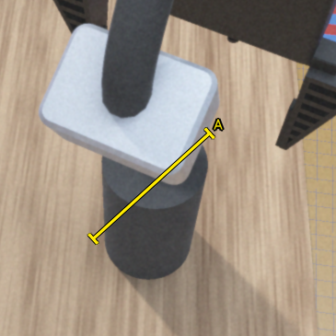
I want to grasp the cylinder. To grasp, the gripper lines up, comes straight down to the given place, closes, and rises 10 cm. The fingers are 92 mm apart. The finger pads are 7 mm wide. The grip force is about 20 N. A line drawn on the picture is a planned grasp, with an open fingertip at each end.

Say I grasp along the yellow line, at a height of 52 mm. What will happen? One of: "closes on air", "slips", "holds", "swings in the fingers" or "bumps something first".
holds
